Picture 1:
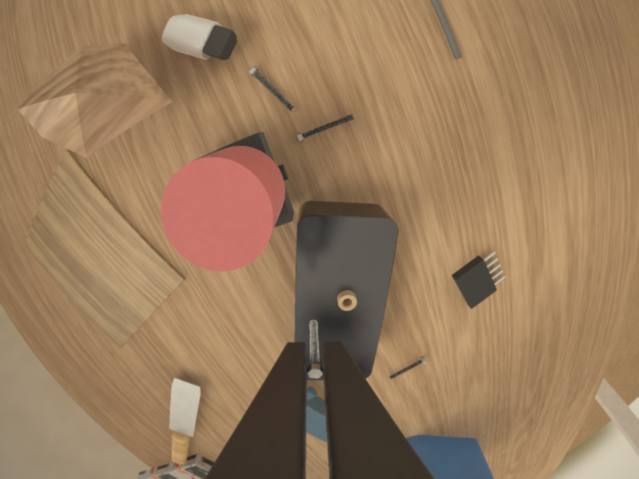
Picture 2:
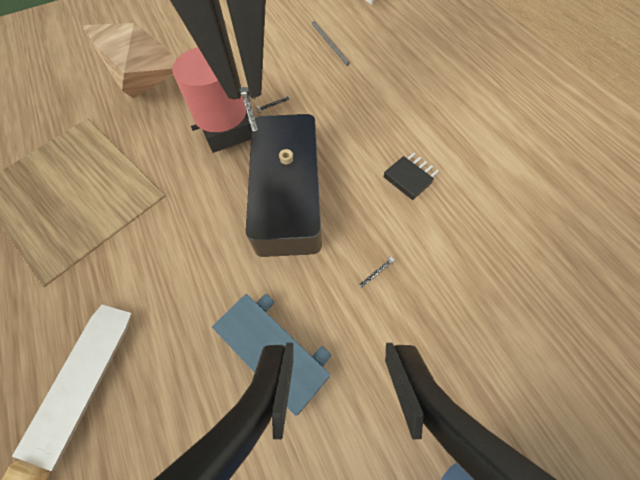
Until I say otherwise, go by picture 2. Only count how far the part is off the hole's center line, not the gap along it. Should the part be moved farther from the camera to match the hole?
No
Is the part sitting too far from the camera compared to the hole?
Yes
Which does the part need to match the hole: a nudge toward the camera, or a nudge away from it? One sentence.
It needs a nudge toward the camera.
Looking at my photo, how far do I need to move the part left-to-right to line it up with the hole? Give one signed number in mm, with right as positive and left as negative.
+14.5 mm
